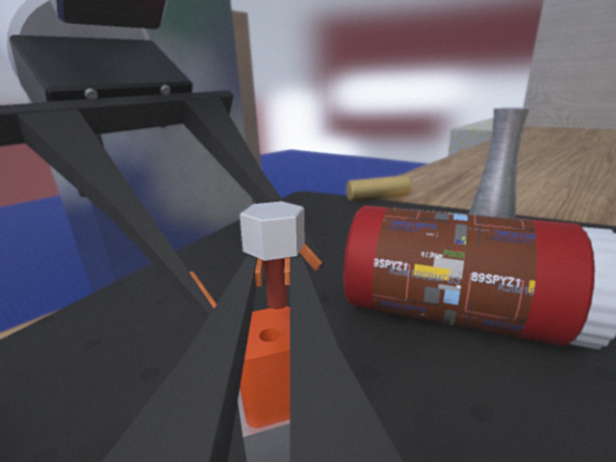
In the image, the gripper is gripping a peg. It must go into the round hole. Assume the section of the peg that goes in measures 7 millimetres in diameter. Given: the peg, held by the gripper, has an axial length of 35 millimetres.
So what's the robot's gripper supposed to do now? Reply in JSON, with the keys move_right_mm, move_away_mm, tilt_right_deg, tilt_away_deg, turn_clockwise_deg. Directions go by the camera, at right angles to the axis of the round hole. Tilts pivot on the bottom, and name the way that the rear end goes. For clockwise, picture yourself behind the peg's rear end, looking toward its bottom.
{"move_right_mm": -3.8, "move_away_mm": -6.0, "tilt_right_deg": -1, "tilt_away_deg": -2, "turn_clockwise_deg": 0}
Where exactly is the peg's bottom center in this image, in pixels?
(277, 303)
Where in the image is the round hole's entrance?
(269, 334)
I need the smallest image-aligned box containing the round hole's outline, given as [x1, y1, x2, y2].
[259, 328, 280, 341]
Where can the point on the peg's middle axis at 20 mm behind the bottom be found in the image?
(274, 252)
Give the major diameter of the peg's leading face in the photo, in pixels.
20
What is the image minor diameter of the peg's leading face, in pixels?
11
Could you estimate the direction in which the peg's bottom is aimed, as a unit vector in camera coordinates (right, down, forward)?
[0.02, 0.93, 0.37]
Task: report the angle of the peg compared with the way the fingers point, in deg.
90.0
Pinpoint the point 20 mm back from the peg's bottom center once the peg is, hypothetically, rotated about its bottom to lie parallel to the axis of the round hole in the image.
(273, 252)
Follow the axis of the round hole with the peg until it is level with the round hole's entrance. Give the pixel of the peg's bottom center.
(279, 323)
